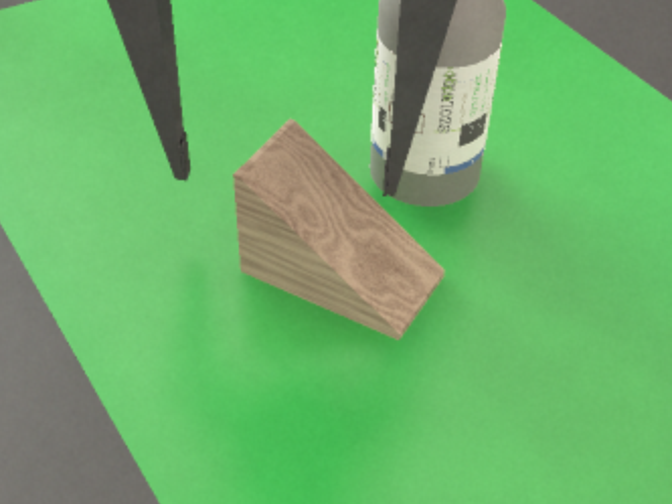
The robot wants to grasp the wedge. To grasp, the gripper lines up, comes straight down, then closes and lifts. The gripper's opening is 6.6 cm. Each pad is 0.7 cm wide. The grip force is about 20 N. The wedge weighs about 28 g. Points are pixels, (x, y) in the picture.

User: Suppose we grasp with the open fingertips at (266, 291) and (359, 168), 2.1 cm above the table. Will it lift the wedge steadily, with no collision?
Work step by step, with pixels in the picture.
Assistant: Way in: clear.
The fingers overlap it by 1.1 cm from their tips.
Width at the pads: 3.3 cm
Once gripped, the pads press on it head-on.
Weight: about 28 g
Center of mass: (320, 233), 0.0 cm horizontally from the middle of where it's gripped
The pads can hold that.
Answer: Yes.
